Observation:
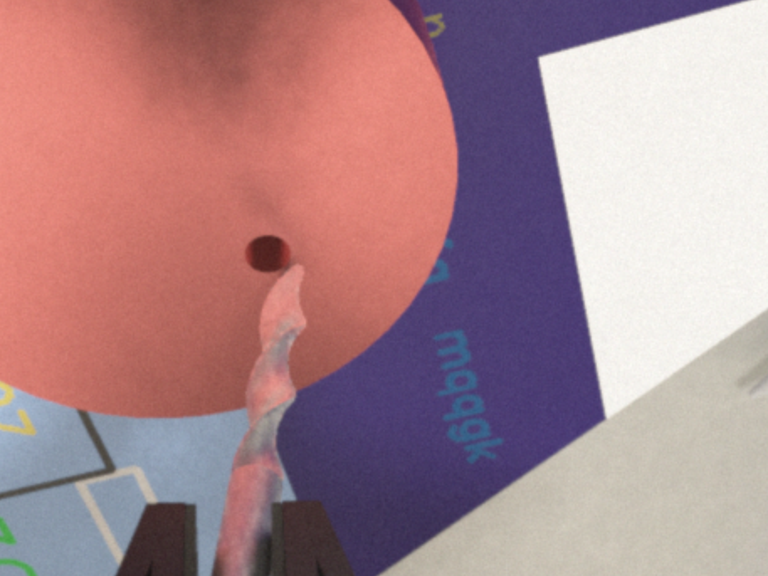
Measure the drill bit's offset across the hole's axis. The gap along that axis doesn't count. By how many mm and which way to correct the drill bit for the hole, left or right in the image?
3.1 mm left
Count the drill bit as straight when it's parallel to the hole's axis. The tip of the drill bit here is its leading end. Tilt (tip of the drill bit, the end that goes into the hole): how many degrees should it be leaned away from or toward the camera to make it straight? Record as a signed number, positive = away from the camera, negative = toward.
-3°
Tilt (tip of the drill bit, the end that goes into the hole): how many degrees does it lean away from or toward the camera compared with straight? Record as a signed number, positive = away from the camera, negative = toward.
3°
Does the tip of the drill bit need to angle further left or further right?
Further left
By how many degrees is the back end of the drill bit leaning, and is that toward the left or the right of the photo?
7°, toward the left.
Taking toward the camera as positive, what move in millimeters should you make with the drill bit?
4.9 mm
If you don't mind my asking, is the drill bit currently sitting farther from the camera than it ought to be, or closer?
farther
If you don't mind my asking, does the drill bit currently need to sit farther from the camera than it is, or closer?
closer
